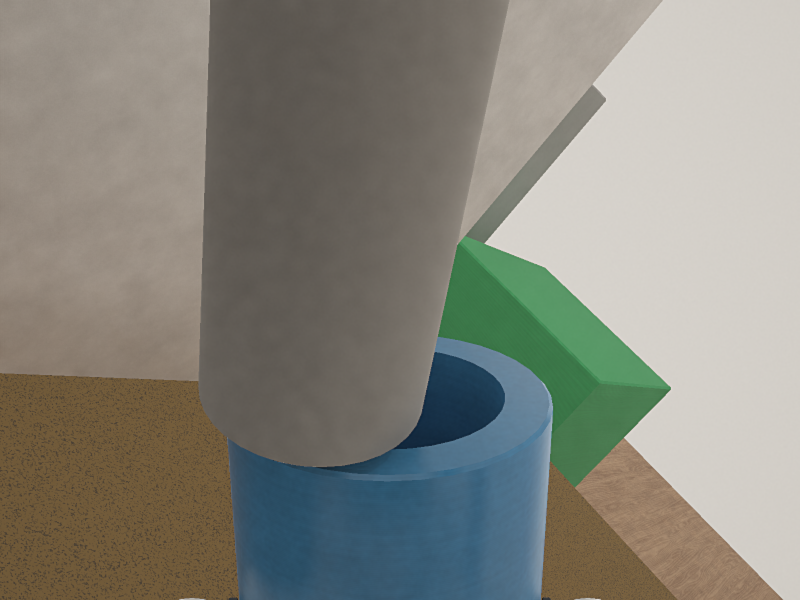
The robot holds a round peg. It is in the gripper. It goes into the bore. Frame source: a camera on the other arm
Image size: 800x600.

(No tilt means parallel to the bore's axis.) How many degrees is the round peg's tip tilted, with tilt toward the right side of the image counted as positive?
-8°

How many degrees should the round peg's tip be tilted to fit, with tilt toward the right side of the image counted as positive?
8°

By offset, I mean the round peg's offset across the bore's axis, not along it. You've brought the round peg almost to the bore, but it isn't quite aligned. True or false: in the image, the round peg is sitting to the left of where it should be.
True

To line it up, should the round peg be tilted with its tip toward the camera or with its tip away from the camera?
Tilt it 14° with its tip toward the camera.

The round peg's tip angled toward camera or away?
away

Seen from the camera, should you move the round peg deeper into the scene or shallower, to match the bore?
Deeper

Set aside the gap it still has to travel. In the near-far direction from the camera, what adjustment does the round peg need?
Move it farther from the camera.
